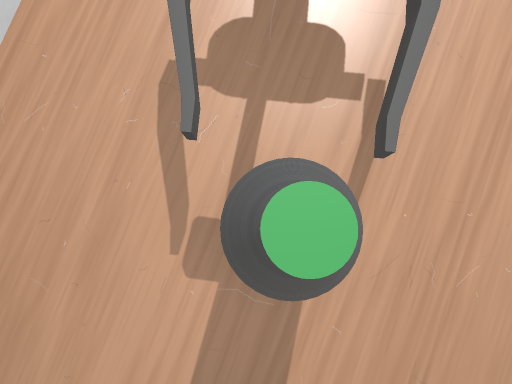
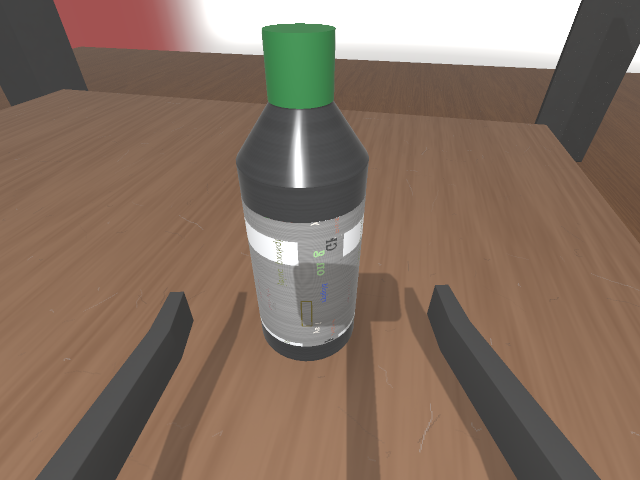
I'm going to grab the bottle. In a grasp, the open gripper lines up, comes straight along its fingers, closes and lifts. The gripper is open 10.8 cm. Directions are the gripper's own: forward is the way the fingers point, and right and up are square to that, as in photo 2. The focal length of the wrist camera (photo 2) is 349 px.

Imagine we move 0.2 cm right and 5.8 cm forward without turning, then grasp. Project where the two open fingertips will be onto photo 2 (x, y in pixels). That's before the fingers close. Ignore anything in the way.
(218, 229) and (405, 225)

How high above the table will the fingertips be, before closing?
7.0 cm

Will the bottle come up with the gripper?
Yes

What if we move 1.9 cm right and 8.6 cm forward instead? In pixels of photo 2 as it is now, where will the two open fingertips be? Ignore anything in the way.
(253, 202) and (421, 199)

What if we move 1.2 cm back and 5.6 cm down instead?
(208, 396) and (416, 389)
